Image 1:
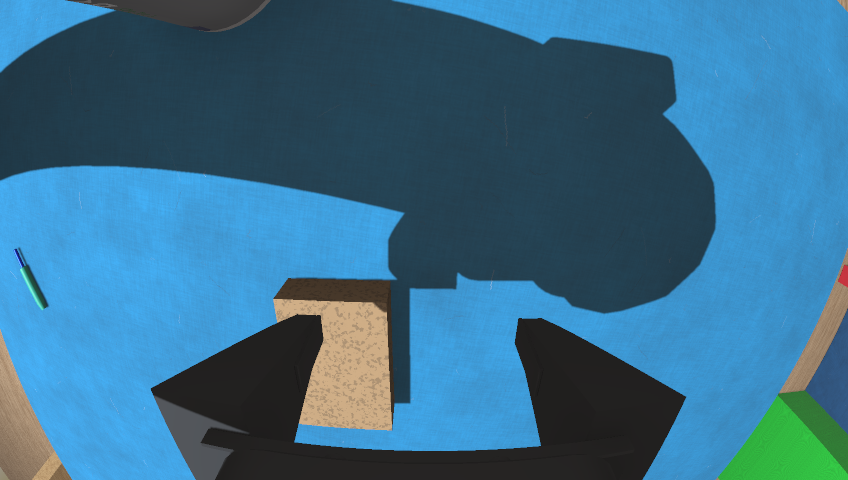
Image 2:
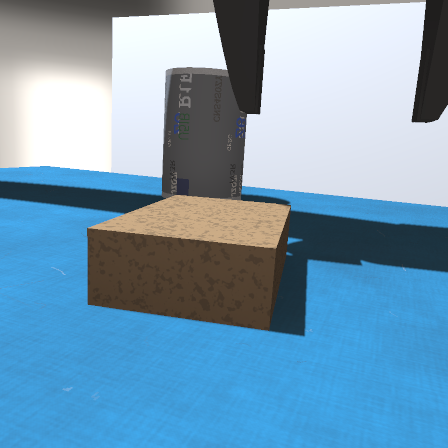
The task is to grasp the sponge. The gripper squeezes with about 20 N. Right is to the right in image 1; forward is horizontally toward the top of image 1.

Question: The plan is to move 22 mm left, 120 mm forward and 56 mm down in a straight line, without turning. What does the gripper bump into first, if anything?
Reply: The can
